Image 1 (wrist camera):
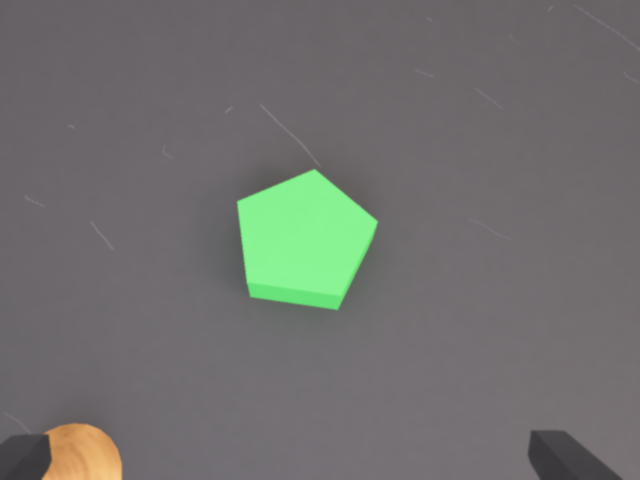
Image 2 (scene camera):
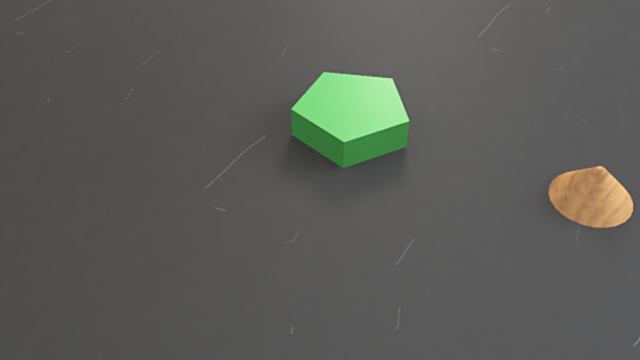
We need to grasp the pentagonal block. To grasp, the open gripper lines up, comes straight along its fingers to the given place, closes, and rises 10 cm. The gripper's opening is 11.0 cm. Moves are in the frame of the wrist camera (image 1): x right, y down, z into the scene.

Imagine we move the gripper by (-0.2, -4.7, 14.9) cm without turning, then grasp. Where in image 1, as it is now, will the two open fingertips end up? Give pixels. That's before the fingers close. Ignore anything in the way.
(201, 239) and (407, 241)

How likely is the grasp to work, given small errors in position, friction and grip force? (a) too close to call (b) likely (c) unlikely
b
